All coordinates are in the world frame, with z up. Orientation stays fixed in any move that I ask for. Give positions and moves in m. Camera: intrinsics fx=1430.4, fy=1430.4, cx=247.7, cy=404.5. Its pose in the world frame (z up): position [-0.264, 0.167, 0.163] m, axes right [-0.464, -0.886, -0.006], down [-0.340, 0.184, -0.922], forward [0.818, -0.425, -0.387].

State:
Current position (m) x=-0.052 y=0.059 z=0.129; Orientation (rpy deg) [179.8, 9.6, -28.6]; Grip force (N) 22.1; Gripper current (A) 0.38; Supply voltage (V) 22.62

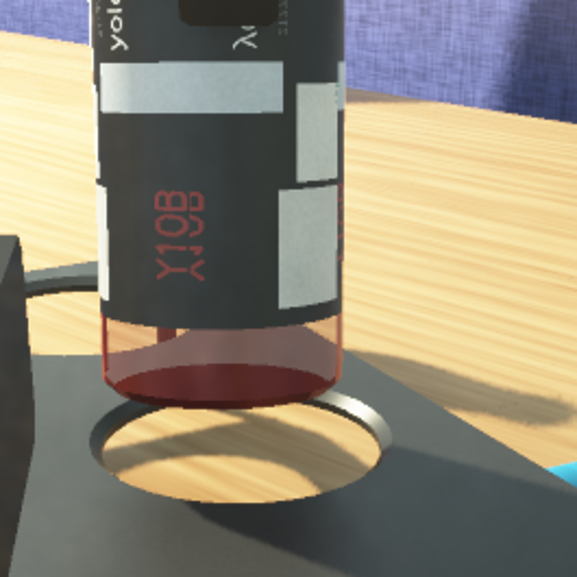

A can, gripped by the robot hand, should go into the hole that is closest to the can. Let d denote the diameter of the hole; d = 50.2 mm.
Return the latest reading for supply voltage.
22.62 V
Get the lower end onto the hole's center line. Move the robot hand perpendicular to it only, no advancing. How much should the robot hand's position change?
x=0.004 y=-0.006 z=0.000
